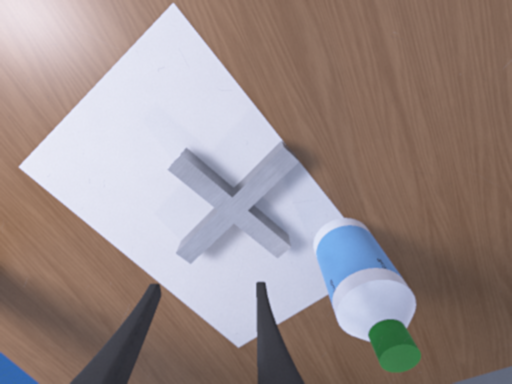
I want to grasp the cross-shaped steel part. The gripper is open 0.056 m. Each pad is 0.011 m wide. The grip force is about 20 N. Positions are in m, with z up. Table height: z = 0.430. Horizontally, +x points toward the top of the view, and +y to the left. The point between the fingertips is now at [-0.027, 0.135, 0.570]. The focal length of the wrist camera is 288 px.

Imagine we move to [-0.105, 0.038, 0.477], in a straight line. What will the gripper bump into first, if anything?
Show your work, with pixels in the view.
Path of the gripper's tip: [208, 288] to [325, 283]
Height above the table: 0.140 m to 0.047 m
After 0.096 m, a finger hits the bottle at [340, 301].
Answer: The bottle

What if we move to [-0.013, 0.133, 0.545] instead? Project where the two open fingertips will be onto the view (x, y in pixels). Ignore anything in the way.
[172, 245] and [258, 244]

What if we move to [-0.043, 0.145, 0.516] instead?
[171, 256] and [243, 255]
